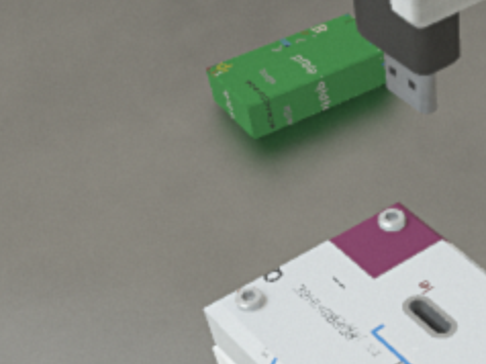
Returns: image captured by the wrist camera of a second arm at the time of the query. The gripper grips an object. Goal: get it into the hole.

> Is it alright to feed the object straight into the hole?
Yes. It's lined up and straight, so push it straight in.

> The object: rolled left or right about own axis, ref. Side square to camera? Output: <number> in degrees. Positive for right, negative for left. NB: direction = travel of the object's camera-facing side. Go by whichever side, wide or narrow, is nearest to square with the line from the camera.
+36.0
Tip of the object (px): [412, 98]
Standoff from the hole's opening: 38.4 mm
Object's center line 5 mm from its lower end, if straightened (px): [409, 61]
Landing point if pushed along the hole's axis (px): [430, 317]
